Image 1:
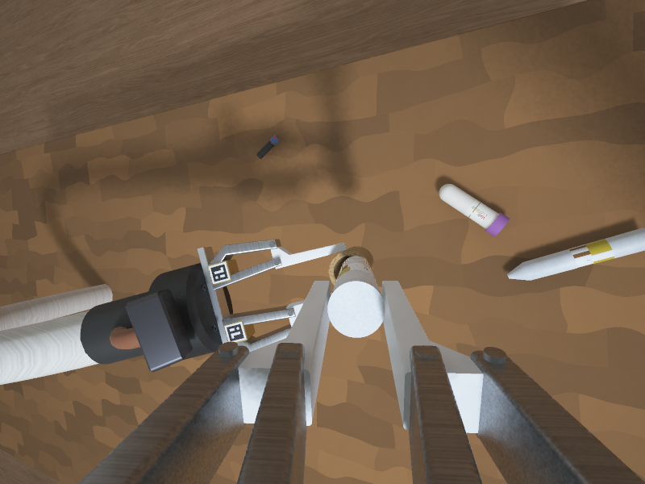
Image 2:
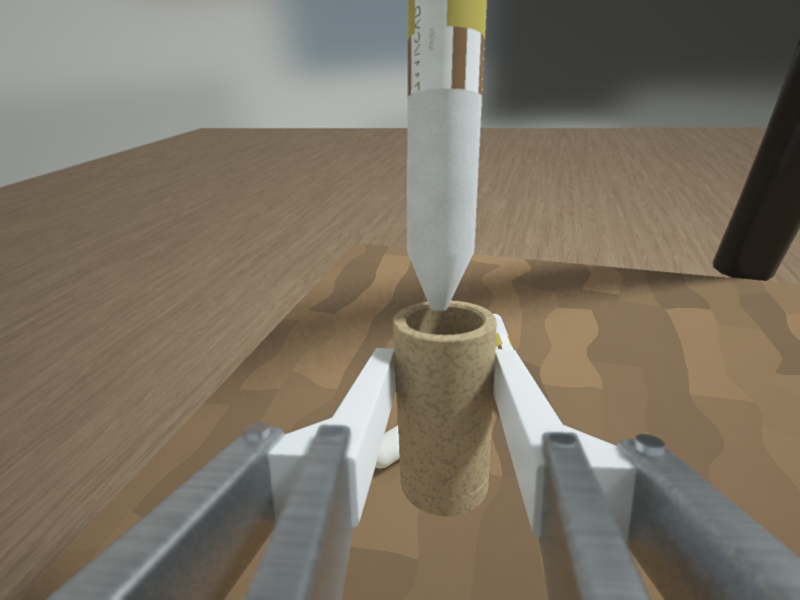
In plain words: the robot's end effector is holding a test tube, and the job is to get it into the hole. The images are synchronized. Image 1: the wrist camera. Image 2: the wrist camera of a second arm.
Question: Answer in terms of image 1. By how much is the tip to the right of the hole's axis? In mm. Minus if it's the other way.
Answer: 5
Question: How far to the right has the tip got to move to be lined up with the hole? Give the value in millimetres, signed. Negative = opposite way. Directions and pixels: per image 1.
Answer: -5
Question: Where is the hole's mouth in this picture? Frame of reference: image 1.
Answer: (349, 271)
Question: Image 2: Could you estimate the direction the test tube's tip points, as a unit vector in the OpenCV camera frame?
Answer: [0.00, 0.97, 0.26]
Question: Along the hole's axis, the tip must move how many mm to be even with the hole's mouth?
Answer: 1 mm
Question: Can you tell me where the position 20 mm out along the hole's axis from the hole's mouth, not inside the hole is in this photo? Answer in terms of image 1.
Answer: (345, 275)
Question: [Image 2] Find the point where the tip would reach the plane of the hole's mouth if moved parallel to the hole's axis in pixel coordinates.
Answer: (438, 310)
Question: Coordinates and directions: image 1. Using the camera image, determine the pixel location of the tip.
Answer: (355, 267)
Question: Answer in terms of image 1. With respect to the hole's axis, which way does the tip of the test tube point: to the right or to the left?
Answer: left
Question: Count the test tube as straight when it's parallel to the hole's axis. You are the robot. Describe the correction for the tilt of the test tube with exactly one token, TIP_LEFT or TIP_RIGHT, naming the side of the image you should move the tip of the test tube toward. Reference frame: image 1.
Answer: TIP_RIGHT
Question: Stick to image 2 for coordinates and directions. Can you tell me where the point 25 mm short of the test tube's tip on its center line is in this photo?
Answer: (440, 232)
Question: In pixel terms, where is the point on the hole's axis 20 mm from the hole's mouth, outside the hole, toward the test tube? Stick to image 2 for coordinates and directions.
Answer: (444, 256)
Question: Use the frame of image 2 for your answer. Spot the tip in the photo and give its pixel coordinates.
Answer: (438, 308)
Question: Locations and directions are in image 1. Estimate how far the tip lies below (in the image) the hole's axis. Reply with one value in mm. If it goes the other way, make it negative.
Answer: -3
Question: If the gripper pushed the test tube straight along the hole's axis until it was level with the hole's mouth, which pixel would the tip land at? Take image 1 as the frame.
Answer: (355, 267)
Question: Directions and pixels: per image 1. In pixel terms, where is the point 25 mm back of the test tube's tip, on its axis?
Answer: (355, 272)
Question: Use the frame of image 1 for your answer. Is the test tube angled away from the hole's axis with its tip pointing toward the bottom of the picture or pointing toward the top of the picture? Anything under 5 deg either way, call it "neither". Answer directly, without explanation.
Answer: neither
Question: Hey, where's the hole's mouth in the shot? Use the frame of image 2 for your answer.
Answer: (444, 317)
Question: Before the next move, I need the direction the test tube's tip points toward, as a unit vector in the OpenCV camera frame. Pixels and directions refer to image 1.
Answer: [0.09, -0.05, 0.99]
